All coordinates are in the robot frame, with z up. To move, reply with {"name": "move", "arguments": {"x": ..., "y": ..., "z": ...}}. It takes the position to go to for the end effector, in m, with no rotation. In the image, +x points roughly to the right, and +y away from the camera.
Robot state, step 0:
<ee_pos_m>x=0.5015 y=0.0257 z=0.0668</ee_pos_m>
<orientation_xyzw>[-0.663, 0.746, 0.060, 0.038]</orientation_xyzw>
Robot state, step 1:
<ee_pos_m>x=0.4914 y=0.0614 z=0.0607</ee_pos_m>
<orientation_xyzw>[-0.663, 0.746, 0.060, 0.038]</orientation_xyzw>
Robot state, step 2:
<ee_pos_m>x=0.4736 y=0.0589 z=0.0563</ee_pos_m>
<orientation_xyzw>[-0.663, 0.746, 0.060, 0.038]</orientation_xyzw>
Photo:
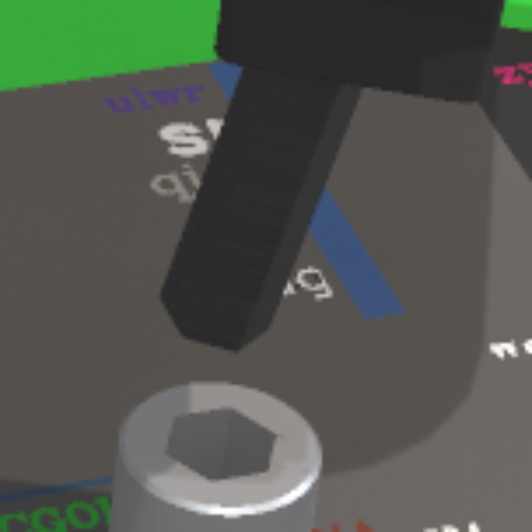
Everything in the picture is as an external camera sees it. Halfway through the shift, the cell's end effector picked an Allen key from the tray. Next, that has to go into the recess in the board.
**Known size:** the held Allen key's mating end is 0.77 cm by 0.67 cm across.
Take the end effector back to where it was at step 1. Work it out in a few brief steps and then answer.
Now at x=0.4736 y=0.0589 z=0.0563
Move by x=0.0178 y=0.0025 z=0.0044
x: 0.4736 + 0.0178 = 0.4914
y: 0.0589 + 0.0025 = 0.0614
z: 0.0563 + 0.0044 = 0.0607
=> {"name": "move", "arguments": {"x": 0.4914, "y": 0.0614, "z": 0.0607}}
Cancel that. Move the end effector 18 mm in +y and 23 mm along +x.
{"name": "move", "arguments": {"x": 0.4966, "y": 0.0769, "z": 0.0563}}
